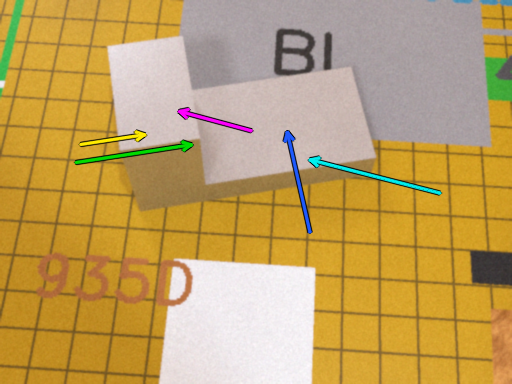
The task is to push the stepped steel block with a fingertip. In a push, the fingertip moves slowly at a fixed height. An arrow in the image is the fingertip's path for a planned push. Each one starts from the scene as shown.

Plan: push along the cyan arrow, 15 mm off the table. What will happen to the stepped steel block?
It slides, and turns counterclockwise by about 10° (seen from above).

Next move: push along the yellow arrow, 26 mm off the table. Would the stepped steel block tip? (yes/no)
no

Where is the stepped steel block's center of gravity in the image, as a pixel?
(213, 130)
